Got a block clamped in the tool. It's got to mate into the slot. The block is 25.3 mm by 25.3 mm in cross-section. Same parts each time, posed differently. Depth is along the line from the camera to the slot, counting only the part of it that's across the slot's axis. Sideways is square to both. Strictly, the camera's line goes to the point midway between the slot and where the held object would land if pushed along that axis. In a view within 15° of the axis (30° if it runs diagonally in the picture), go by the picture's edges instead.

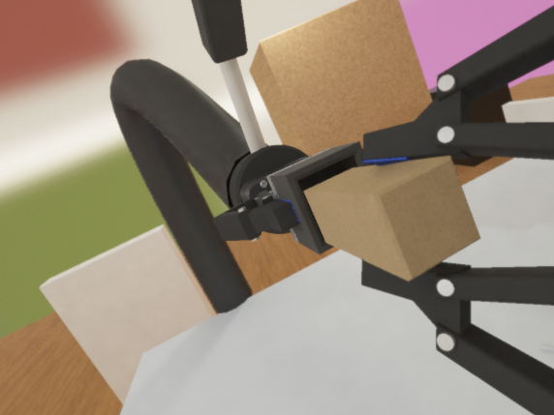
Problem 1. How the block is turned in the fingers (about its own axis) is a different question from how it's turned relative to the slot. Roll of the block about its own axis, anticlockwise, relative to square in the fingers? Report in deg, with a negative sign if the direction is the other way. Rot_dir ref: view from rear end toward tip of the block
+26

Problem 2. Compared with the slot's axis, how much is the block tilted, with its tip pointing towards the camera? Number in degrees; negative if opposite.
-2

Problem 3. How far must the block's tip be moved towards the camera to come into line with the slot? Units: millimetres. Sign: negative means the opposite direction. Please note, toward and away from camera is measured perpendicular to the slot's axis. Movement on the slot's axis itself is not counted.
-4.2

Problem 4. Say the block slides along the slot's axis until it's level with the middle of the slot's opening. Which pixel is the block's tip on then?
(331, 203)

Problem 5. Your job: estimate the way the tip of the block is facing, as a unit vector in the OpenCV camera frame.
[-0.27, -0.02, 0.96]

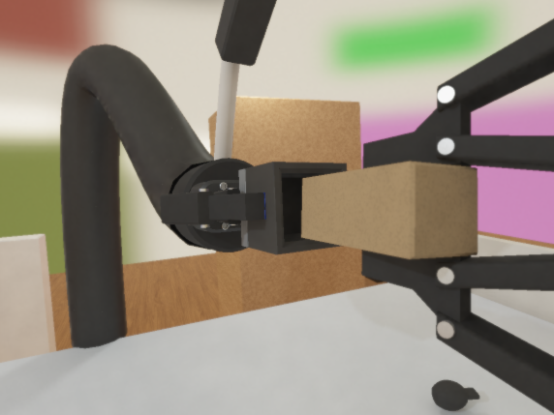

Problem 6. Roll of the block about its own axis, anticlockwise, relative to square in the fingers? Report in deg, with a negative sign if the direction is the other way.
0

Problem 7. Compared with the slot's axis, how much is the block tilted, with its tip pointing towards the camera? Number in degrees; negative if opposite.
-5

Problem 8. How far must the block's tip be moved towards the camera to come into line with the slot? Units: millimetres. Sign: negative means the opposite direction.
+0.1

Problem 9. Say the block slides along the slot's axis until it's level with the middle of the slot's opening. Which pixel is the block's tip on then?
(314, 208)

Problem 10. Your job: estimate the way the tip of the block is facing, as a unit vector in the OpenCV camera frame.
[-0.43, 0.03, 0.90]

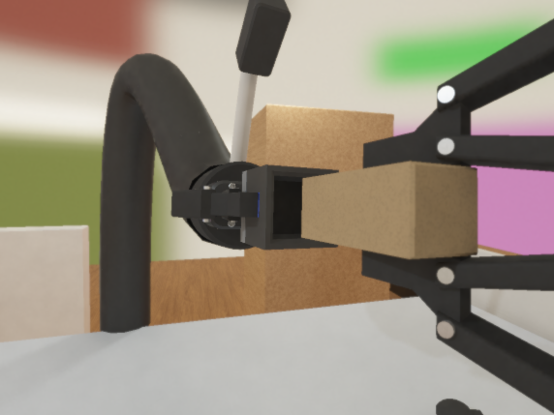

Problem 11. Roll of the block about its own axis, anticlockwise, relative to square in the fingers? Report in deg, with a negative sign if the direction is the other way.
0

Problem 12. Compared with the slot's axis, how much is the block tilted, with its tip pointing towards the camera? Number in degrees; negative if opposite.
0

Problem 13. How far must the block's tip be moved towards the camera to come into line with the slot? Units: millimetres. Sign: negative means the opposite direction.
0.0

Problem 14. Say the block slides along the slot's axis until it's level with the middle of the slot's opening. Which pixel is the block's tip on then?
(304, 207)

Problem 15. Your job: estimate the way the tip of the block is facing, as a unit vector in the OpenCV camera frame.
[-0.43, 0.03, 0.90]

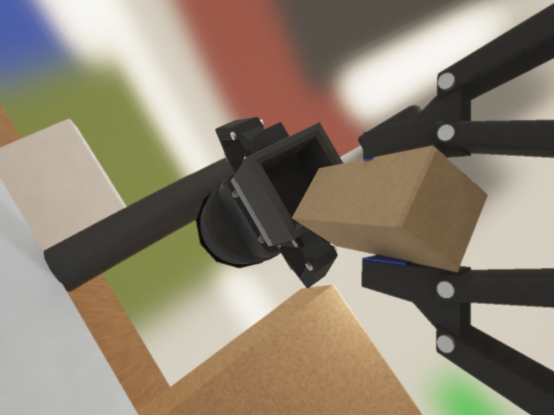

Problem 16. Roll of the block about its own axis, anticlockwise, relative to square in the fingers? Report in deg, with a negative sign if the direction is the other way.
-30

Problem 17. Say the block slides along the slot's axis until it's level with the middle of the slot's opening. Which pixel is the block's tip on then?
(323, 208)

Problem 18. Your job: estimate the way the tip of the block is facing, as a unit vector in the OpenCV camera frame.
[-0.43, 0.03, 0.90]

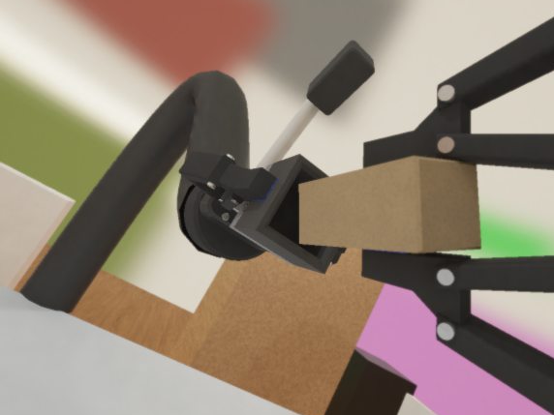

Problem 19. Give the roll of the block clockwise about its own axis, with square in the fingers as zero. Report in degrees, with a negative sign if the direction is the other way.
0

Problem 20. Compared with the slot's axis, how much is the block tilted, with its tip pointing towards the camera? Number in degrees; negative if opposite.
+1

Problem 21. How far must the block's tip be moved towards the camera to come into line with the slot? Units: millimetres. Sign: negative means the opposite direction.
-0.1

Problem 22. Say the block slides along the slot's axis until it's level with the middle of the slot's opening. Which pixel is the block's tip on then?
(312, 214)

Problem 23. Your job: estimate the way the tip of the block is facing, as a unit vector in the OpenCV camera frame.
[-0.47, 0.09, 0.88]

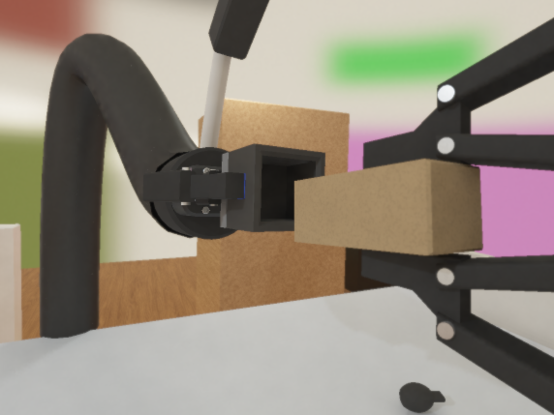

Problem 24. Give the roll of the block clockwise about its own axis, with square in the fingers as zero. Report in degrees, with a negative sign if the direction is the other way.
0

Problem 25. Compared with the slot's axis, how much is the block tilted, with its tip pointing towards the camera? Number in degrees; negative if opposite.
0

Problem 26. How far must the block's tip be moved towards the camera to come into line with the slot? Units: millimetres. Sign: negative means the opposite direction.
-0.6

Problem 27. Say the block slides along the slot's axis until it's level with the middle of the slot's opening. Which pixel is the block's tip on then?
(291, 210)

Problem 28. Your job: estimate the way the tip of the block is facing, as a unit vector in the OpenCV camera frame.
[-0.55, 0.06, 0.83]

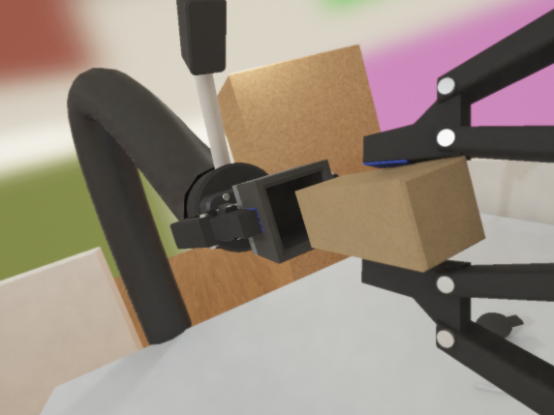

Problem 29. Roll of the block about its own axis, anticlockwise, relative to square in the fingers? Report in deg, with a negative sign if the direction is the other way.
+19

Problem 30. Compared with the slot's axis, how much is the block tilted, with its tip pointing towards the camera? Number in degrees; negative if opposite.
0

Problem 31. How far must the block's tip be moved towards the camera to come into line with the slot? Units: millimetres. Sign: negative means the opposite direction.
+1.4

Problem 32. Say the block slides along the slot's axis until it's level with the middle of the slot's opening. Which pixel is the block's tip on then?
(307, 209)

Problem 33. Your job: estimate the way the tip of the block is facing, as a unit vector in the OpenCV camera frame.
[-0.43, 0.04, 0.90]

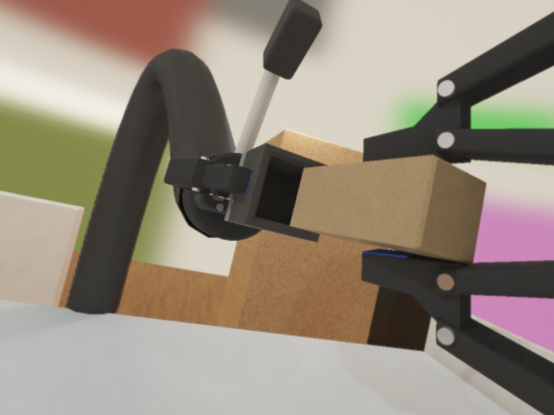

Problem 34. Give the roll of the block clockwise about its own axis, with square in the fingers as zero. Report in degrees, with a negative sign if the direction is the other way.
+13

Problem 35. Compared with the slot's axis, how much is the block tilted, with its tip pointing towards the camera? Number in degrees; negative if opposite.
+6

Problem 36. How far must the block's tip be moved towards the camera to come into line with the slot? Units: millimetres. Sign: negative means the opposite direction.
+1.2

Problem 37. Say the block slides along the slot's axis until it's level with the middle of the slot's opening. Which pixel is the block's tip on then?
(295, 204)

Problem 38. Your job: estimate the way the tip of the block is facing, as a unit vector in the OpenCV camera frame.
[-0.53, -0.01, 0.85]
